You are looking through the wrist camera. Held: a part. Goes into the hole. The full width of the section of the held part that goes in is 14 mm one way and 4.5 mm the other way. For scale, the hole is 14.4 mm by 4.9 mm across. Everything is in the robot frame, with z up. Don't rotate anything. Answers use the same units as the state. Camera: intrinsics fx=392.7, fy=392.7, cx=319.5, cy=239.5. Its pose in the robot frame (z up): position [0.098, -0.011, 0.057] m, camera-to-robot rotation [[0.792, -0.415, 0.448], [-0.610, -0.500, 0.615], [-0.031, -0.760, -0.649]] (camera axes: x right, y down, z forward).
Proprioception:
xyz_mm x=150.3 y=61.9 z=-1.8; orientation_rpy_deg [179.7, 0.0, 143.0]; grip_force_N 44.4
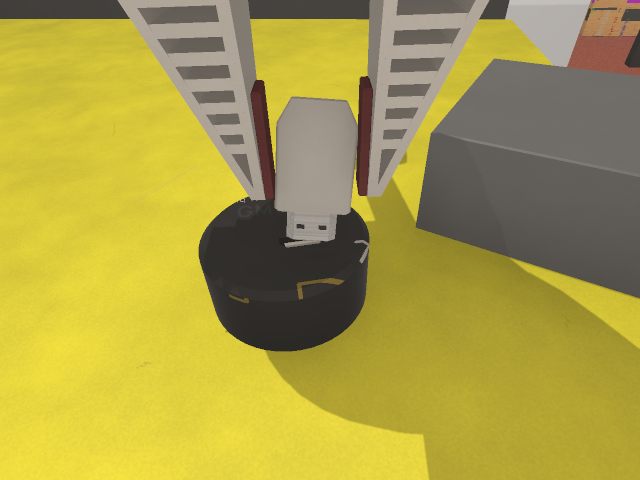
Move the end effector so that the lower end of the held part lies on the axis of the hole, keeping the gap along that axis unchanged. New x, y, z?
x=151.5 y=68.2 z=-1.8
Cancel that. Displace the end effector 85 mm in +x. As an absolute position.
x=235.3 y=61.9 z=-1.8
